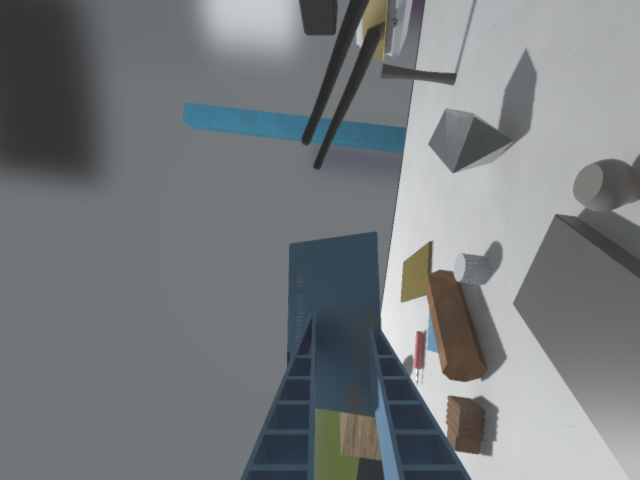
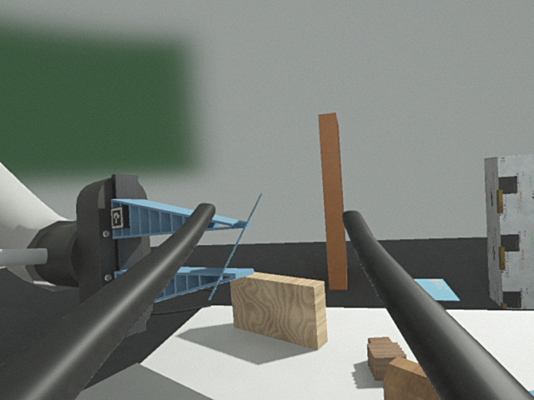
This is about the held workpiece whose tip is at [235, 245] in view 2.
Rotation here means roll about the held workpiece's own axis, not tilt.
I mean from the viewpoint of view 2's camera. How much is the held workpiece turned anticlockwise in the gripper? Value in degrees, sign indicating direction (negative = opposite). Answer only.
-31
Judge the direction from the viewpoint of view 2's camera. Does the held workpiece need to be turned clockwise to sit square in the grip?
No
